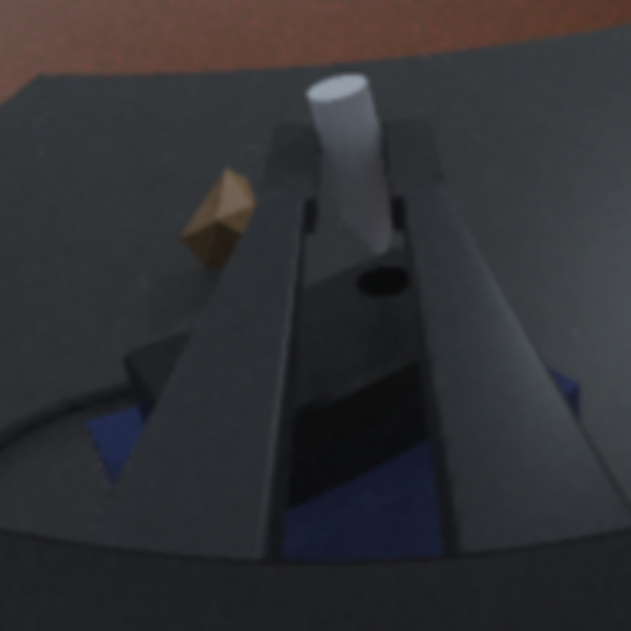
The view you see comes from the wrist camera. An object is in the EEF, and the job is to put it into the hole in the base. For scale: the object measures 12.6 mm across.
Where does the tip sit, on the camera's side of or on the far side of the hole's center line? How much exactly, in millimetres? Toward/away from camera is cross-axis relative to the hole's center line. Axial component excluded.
far side, 2 mm
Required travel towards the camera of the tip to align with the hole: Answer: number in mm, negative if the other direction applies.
2
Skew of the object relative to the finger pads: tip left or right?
right
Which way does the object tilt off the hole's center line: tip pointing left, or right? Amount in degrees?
right, 6°
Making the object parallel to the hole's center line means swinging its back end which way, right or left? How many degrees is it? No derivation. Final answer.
right, 6°
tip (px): (380, 249)
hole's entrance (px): (384, 281)
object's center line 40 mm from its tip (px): (339, 96)
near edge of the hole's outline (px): (386, 297)
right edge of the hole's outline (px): (413, 277)
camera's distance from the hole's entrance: 20.2 cm
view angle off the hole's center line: 55°
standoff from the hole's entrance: 8 mm
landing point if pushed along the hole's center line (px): (384, 277)
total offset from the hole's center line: 2 mm
